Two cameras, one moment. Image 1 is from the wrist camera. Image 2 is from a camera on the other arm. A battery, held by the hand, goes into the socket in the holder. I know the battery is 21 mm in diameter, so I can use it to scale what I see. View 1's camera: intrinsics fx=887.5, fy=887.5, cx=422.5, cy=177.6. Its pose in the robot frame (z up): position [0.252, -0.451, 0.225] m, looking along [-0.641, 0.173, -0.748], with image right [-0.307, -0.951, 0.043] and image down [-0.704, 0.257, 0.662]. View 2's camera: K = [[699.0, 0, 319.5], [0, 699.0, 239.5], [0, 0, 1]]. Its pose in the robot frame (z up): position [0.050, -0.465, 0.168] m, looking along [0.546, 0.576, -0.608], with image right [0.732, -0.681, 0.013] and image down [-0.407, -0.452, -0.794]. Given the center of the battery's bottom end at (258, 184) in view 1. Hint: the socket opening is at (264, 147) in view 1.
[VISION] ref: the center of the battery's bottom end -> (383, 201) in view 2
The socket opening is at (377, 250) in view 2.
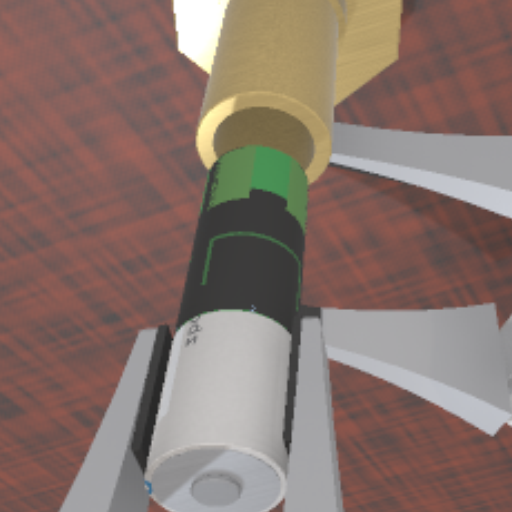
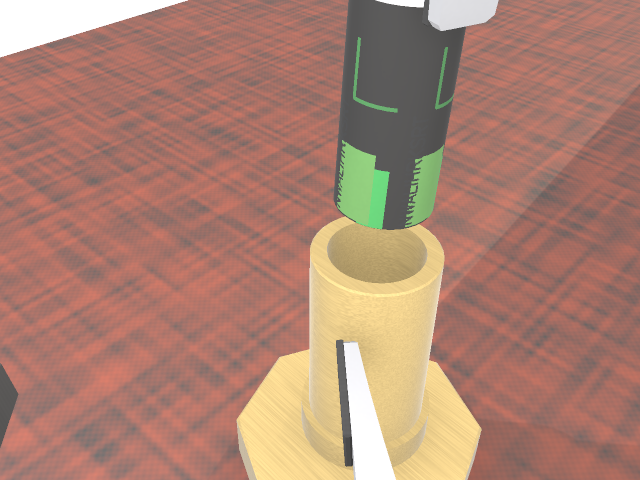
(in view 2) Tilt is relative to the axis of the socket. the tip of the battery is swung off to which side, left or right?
left
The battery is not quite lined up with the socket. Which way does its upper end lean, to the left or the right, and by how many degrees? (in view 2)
To the right, 2.2°
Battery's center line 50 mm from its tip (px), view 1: (231, 377)
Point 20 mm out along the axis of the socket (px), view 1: (255, 209)
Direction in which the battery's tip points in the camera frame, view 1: [-0.05, -0.63, 0.77]
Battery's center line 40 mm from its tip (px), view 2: (407, 12)
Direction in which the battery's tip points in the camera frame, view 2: [-0.05, 0.80, 0.60]
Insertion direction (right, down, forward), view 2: [-0.01, 0.79, 0.61]
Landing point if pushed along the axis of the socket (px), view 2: (379, 249)
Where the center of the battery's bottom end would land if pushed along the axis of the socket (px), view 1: (264, 145)
